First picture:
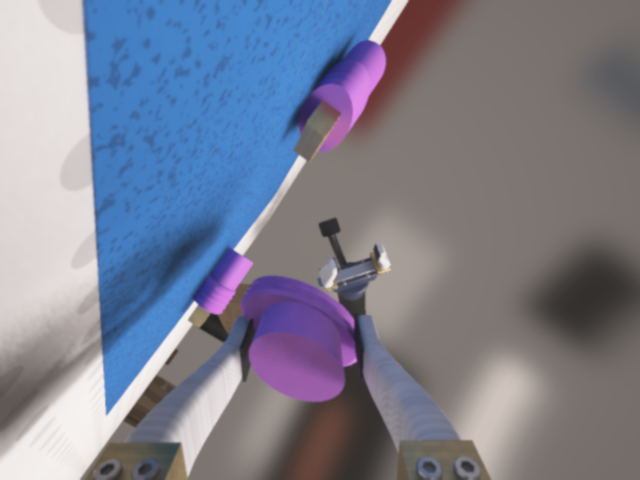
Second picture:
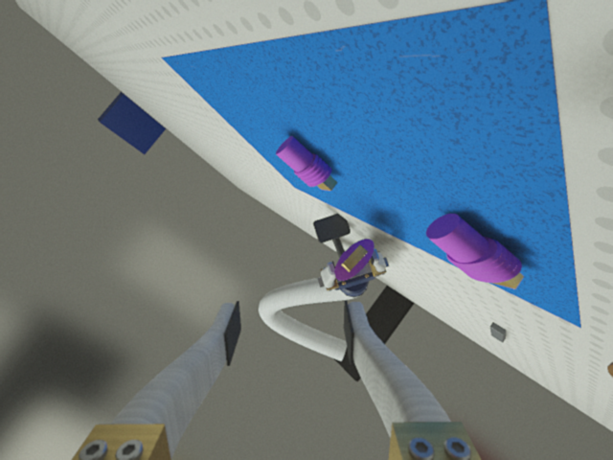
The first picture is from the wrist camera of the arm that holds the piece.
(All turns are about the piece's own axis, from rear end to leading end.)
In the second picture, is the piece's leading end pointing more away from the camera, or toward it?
toward
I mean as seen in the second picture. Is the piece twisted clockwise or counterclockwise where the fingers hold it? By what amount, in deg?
counterclockwise, 30°
